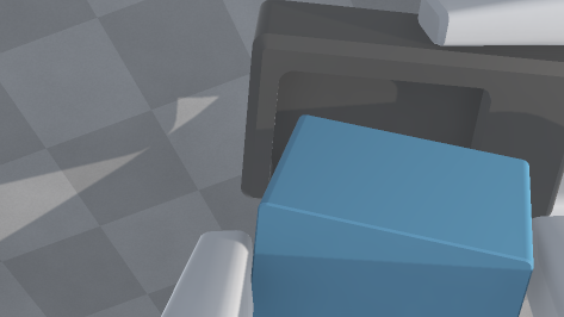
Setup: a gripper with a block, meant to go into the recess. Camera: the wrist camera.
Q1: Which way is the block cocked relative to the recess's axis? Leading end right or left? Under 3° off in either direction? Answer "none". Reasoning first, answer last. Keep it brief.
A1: Leading end at (401, 197)
20 mm back along its center line: (383, 290)
If it were straight, that would be at (414, 295)
The difference has a component of 30.8 px left
At about 7.65 px/mm, that's 30.8 / 7.65 = 4.0 mm
Its back end leans asin(4.0 / 20) = 12° that way, so its leading end points right
Final answer: Right
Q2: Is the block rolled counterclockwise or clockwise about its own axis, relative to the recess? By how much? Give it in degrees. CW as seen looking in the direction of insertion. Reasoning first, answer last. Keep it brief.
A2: Across its leading end, its midline runs from (292, 174) to (513, 221)
Matched to the recess, that would run from (292, 174) to (514, 221)
So it's rolled about 0°
Final answer: 0°
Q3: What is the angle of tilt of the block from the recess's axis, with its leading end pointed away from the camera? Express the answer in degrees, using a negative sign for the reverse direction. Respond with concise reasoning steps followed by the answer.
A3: If it were straight, the block would be seen about 39° from end-on
It's seen about 37° from end-on
Its back end leans 39 - 37 = 2° towards the camera, so its leading end points away from the camera
Final answer: 2
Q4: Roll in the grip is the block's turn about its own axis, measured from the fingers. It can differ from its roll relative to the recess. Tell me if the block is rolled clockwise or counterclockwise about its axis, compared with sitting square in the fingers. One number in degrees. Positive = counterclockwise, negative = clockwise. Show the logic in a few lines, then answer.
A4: Across its leading end, its midline runs from (292, 174) to (513, 221)
Square in the fingers, that would run from (291, 188) to (516, 207)
So it's rolled about 9° clockwise
Final answer: -9
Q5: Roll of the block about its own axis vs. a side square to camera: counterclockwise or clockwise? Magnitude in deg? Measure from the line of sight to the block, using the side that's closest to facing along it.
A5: 0°
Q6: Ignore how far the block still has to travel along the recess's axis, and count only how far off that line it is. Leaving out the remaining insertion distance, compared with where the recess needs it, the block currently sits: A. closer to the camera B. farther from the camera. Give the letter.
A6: A
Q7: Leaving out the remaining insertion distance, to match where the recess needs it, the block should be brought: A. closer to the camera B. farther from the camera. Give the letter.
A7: B
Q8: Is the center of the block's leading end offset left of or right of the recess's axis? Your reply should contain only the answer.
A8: Right
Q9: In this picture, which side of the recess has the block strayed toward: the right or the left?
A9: It has strayed toward the right.
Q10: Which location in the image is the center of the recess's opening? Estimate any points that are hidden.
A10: (378, 141)
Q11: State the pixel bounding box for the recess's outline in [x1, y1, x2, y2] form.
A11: [267, 69, 494, 205]
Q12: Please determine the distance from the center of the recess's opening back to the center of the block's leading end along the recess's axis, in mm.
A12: 21.1
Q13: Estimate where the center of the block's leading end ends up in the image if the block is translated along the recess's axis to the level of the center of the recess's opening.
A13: (391, 121)
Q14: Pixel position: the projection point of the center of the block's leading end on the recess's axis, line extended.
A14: (386, 218)
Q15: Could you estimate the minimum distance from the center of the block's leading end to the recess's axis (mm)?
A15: 4.7
